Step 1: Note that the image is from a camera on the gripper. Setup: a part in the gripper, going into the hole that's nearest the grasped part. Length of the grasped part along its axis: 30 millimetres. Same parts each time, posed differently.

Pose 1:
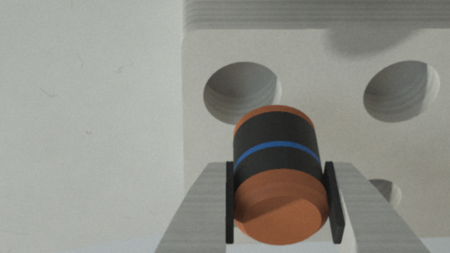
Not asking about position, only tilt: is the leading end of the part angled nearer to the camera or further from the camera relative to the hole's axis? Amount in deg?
1° nearer

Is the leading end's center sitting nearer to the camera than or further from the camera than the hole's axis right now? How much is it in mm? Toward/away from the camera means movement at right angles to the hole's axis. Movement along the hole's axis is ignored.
1.6 mm further

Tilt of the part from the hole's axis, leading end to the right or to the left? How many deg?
5° right
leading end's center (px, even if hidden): (273, 131)

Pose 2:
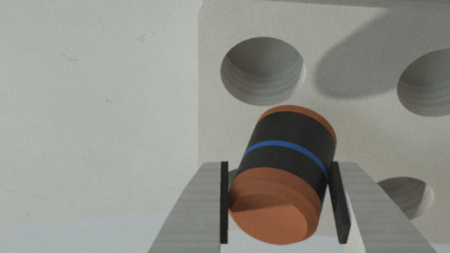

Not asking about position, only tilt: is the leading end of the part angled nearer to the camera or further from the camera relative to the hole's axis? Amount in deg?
0°

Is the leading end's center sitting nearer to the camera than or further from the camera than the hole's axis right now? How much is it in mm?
11.9 mm further

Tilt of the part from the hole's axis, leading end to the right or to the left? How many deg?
14° right
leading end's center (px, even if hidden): (297, 131)

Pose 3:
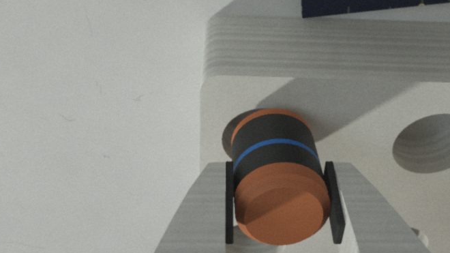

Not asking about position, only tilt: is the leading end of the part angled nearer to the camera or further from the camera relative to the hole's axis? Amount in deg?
7° further

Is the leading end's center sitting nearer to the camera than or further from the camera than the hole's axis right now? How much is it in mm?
2.1 mm nearer

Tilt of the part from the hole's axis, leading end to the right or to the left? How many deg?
2° left
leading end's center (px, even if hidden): (271, 138)

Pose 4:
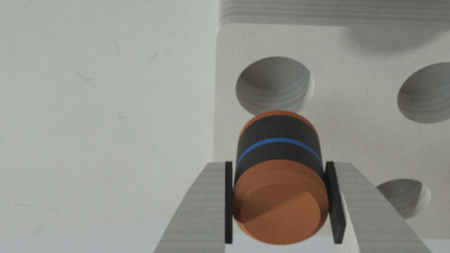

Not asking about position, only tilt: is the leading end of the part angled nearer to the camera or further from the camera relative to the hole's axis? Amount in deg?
11° further

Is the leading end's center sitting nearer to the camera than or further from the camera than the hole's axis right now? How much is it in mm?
4.0 mm further

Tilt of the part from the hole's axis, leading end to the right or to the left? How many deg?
2° right
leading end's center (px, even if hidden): (278, 141)
